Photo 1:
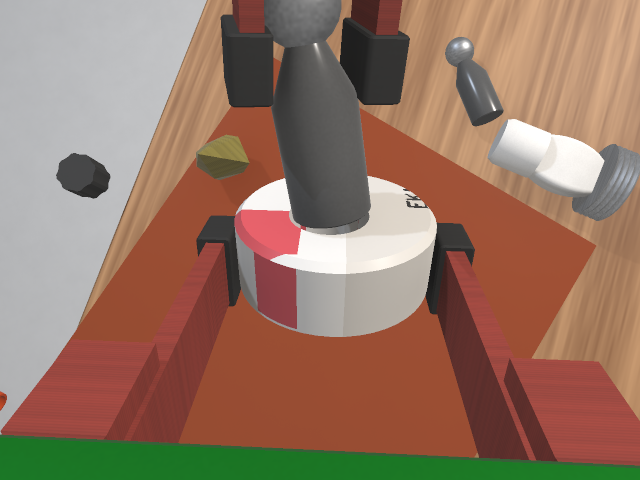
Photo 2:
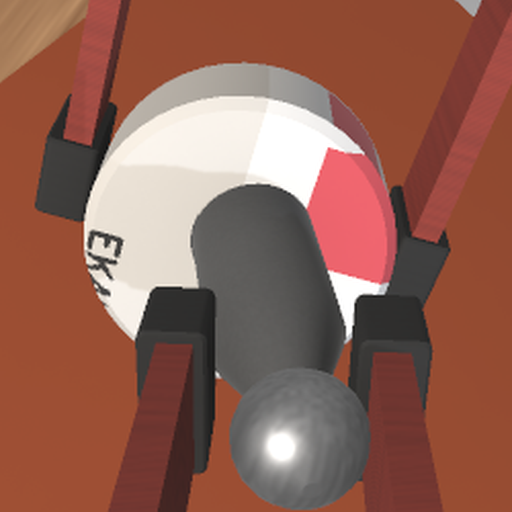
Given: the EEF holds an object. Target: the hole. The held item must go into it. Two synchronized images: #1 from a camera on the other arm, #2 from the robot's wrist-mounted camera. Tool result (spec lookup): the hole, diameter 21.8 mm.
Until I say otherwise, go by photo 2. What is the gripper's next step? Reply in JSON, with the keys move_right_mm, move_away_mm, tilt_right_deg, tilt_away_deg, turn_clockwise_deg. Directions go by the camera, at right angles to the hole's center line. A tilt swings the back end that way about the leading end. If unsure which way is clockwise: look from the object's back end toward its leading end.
{"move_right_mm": 0.1, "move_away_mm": 2.4, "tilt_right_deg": -8, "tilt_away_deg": -7, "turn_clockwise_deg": 0}

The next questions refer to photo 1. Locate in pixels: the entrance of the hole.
(329, 214)

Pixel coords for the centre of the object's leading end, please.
(331, 211)

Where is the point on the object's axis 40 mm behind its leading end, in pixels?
(306, 51)

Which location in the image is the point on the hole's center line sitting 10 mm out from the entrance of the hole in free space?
(330, 180)

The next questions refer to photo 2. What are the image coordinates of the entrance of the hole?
(252, 243)

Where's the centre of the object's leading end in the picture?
(252, 235)

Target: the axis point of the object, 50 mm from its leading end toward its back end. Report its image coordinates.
(300, 440)

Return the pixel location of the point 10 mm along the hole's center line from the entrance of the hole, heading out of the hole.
(251, 270)

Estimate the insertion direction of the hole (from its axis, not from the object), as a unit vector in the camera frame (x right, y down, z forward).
[0.02, -0.53, 0.85]

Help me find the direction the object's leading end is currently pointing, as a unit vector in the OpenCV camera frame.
[-0.12, -0.63, 0.77]

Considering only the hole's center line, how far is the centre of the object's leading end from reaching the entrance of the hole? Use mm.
2.0 mm

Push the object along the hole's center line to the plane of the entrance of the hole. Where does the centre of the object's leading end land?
(252, 230)

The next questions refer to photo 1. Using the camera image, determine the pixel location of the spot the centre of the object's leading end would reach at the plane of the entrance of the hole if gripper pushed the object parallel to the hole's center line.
(331, 218)
